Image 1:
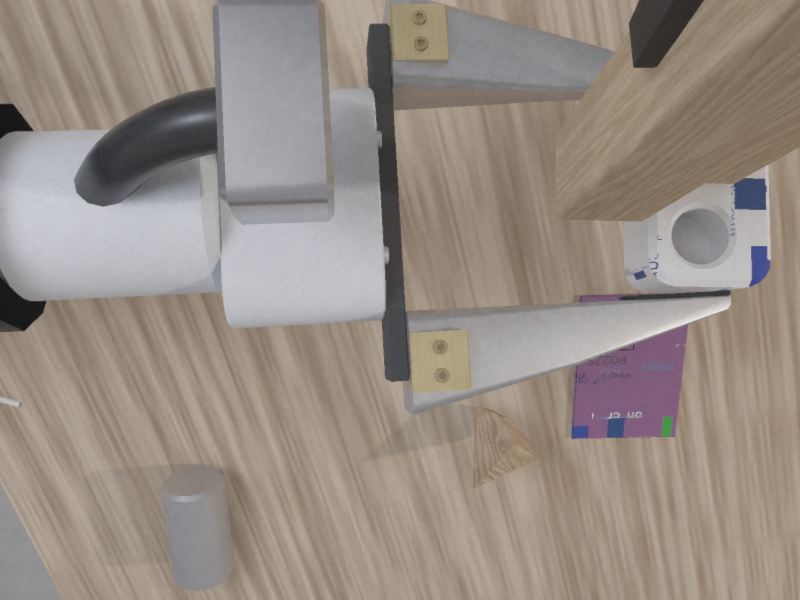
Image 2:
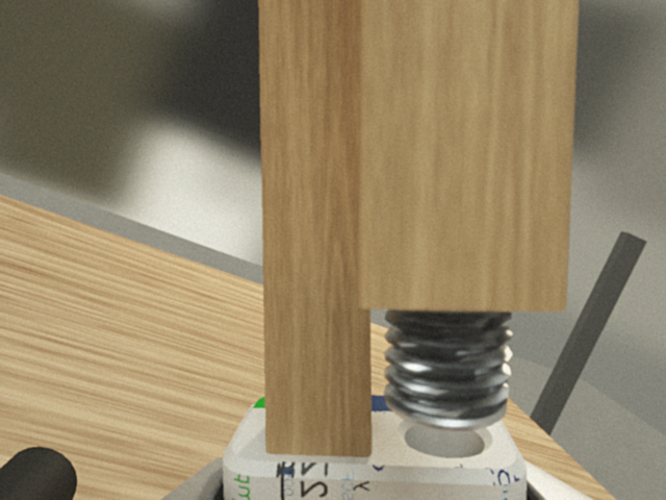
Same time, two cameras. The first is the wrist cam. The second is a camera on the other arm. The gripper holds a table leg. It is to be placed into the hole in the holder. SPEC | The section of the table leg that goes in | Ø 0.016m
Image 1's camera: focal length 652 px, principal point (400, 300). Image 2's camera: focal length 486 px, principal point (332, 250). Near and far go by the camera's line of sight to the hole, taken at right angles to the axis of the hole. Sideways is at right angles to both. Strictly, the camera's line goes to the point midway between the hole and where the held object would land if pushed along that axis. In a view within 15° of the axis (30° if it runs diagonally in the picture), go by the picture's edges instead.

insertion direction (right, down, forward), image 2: [0.01, 0.99, 0.12]
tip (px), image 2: (444, 403)
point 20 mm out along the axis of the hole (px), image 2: (445, 345)
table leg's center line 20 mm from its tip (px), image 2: (447, 251)
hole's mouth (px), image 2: (443, 433)
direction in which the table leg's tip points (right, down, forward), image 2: [0.01, 0.99, 0.12]
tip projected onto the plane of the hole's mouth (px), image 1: (562, 211)
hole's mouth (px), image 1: (702, 235)
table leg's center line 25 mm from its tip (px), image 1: (613, 164)
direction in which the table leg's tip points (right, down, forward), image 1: [0.02, 0.08, 1.00]
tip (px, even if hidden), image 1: (584, 191)

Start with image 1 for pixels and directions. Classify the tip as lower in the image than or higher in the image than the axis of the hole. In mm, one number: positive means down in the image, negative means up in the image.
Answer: -27

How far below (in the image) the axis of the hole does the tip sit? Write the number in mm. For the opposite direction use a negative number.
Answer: -27

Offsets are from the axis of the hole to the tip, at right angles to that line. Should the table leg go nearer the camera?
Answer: No

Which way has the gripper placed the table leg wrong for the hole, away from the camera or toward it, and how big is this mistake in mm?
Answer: Toward the camera, 32 mm.
